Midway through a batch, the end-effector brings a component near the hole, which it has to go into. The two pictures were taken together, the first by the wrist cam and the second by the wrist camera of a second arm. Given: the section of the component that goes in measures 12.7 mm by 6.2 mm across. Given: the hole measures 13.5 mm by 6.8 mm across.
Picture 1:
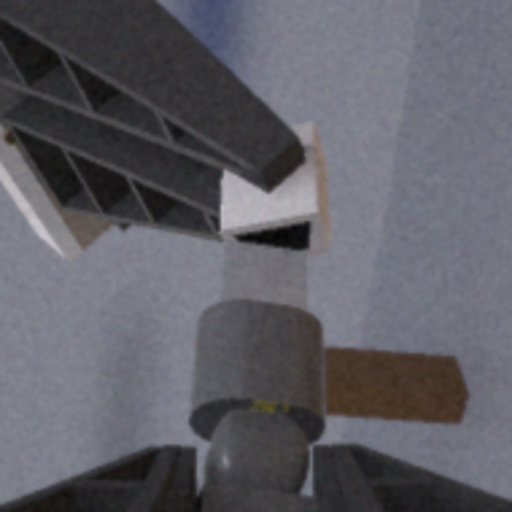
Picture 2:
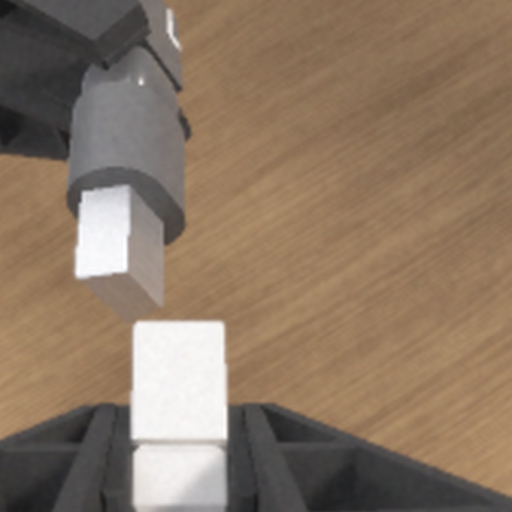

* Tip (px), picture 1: [262, 258]
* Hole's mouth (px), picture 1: [276, 241]
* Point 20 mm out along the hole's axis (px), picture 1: [277, 339]
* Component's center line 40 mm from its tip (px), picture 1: [254, 496]
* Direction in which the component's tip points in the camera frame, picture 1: [0.05, -0.79, 0.62]
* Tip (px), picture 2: [124, 296]
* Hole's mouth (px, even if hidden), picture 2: [179, 361]
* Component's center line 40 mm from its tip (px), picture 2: [130, 77]
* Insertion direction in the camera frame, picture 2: [-0.01, 0.79, -0.62]
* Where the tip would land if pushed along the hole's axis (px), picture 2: [122, 359]
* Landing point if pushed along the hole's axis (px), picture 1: [262, 214]

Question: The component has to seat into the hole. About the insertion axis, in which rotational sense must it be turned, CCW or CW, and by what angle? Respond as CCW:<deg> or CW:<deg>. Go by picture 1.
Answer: CCW:27

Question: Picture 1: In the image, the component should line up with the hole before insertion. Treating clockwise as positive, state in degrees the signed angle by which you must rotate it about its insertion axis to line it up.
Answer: -27°

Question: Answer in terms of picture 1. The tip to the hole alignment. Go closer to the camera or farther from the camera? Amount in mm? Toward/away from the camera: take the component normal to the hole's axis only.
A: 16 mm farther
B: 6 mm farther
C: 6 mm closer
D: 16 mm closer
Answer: B

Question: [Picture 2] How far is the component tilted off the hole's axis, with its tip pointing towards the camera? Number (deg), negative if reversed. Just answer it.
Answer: -1

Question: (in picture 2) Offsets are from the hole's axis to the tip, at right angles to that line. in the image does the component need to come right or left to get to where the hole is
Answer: right

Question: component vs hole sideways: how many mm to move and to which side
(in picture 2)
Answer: 7 mm, right
